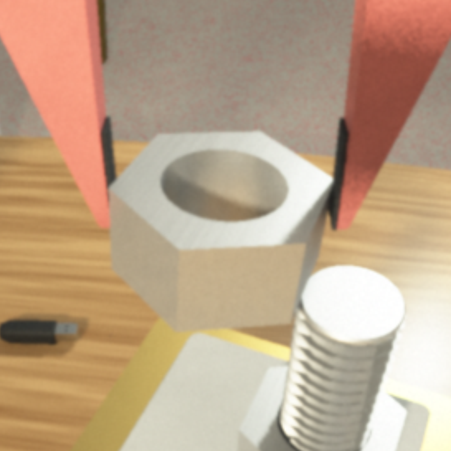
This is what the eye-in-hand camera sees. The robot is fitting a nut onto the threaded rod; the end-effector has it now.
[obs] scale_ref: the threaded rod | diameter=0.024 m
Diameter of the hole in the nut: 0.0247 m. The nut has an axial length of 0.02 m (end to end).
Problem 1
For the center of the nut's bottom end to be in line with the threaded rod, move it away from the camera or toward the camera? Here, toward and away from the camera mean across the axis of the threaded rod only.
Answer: toward
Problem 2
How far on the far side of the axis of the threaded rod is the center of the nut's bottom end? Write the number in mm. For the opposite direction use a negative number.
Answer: 2
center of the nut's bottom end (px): [217, 263]
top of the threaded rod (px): [353, 300]
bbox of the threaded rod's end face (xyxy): [302, 266, 403, 337]
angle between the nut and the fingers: 4 degrees
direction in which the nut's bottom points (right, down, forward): [-0.08, 0.71, 0.70]
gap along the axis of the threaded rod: 4 mm
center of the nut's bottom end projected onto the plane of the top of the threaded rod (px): [217, 277]
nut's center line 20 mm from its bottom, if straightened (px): [220, 184]
